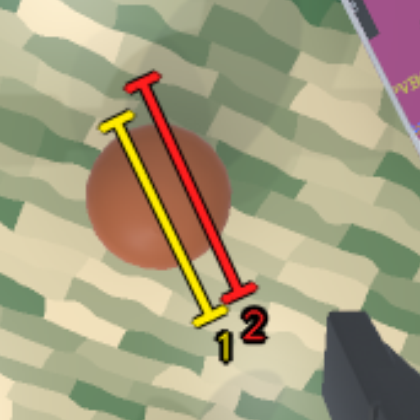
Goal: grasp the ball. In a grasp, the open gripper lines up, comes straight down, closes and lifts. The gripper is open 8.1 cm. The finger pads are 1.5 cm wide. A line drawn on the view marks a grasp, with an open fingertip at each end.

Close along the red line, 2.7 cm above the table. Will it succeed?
Yes.
